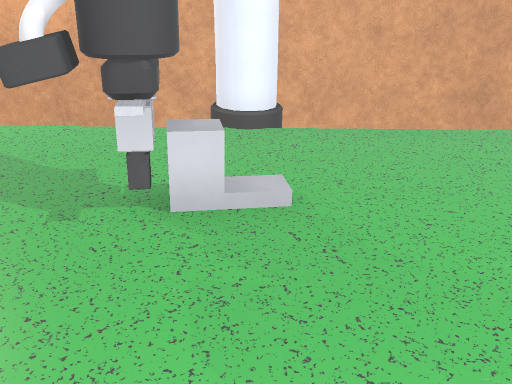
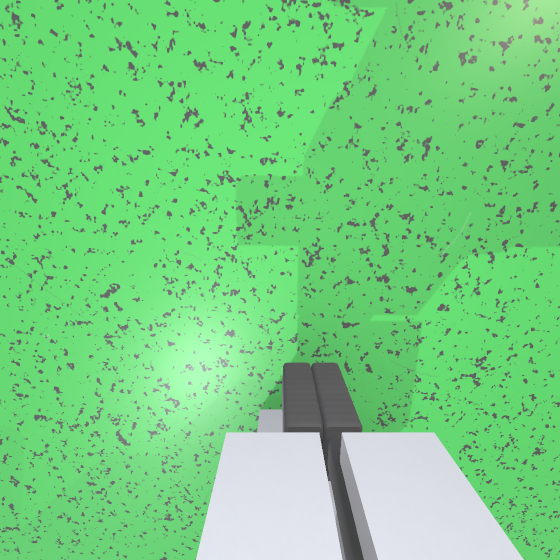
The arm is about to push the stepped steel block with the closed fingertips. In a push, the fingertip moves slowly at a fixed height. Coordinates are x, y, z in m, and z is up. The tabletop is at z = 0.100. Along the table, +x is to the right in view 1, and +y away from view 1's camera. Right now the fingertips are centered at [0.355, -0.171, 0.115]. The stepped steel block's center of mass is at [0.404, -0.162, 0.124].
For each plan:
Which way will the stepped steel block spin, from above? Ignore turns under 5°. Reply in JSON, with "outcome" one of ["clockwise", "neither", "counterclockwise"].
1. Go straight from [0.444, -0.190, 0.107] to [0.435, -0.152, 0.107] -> {"outcome": "counterclockwise"}
